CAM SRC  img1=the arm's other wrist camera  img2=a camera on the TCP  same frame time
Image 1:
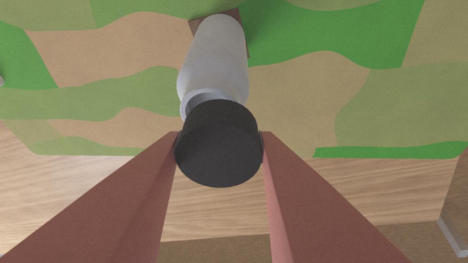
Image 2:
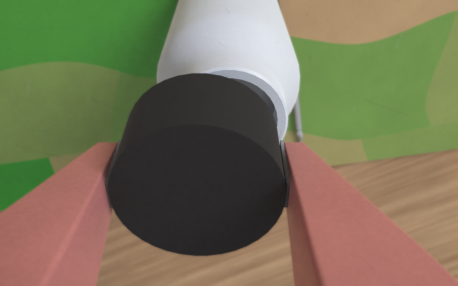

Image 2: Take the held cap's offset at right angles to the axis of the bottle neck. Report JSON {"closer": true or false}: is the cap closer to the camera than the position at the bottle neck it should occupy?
{"closer": true}
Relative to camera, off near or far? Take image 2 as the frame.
Near
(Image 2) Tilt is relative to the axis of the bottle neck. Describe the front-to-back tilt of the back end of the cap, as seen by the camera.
Leaning away from the camera
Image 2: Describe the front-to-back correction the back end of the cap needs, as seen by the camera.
Leaning toward the camera
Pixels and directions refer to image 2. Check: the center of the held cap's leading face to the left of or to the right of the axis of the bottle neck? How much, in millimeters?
6.4 mm left
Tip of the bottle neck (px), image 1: (209, 113)
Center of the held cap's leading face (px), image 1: (220, 131)
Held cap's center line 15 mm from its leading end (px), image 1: (219, 151)
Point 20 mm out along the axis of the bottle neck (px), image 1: (206, 139)
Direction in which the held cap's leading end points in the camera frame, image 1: [0.00, -0.59, 0.81]
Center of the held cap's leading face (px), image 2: (202, 140)
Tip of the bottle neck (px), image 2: (228, 123)
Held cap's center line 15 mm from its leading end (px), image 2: (198, 181)
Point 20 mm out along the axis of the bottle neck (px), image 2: (228, 166)
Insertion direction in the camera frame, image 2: [0.00, -0.53, 0.85]
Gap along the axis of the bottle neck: 11.7 mm
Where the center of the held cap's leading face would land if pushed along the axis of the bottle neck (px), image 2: (204, 116)
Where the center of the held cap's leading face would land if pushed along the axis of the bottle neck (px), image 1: (222, 117)
